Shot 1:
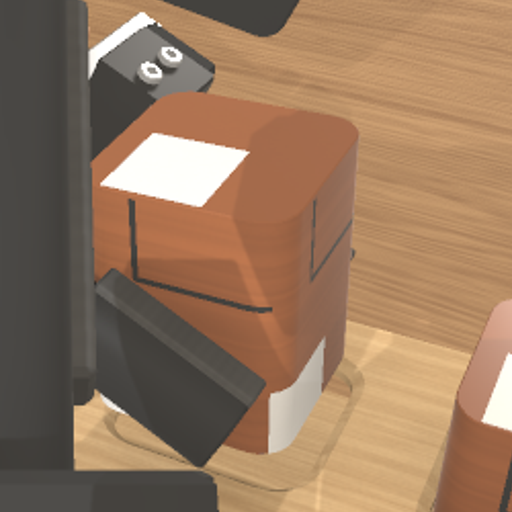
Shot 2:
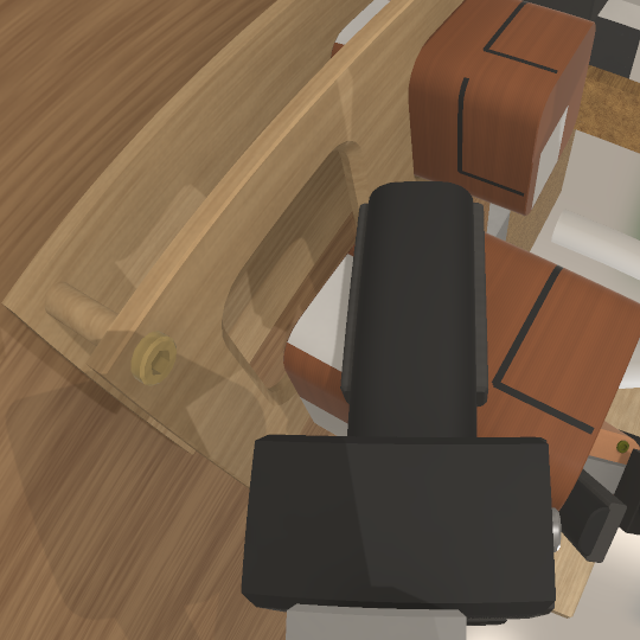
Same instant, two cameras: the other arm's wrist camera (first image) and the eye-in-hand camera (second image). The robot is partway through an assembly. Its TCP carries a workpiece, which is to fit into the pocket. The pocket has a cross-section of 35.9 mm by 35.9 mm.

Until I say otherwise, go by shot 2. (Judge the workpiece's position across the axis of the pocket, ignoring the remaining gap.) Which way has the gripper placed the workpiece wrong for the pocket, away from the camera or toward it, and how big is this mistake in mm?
Away from the camera, 3.5 mm.
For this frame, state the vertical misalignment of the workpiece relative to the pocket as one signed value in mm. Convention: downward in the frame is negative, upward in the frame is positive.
-2.6 mm
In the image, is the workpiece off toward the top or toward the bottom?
Bottom
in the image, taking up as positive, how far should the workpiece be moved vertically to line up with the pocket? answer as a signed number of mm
+2.6 mm
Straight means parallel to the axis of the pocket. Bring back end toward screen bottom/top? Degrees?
Toward screen top, 3°
